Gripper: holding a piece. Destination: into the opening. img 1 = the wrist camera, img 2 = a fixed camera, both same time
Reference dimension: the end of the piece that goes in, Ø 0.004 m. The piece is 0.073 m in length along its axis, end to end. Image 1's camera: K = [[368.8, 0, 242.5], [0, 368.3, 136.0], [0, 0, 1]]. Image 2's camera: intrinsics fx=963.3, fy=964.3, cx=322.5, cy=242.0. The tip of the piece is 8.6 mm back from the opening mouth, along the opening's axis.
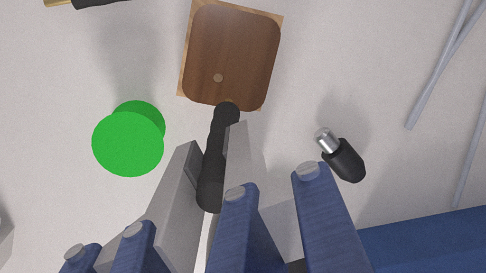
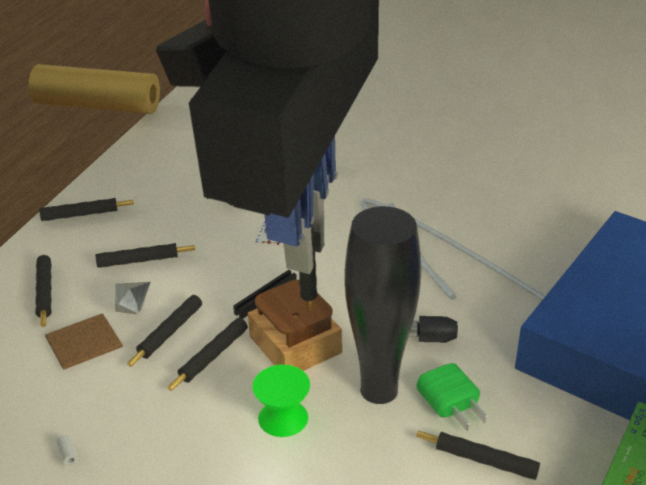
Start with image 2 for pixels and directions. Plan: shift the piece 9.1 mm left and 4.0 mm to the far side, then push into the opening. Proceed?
No. Tilt the piece's tail end 9° to the far side, pivoting on its tip. Then make that move, and slide it straight in.
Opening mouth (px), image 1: (218,78)
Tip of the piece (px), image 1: (228,102)
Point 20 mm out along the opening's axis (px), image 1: (220,88)
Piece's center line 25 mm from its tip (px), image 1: (225,125)
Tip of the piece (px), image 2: (309,308)
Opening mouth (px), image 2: (295,315)
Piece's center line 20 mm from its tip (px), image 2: (308,287)
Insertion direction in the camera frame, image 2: [0.02, 0.79, 0.61]
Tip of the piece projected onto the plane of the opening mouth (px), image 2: (310,318)
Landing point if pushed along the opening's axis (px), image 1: (227,97)

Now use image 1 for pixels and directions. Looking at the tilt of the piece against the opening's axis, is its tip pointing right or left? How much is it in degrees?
7° right

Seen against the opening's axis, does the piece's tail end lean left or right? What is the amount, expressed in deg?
7° left

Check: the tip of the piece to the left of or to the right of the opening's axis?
Right

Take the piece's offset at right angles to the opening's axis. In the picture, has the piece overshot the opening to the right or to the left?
It has overshot to the right.
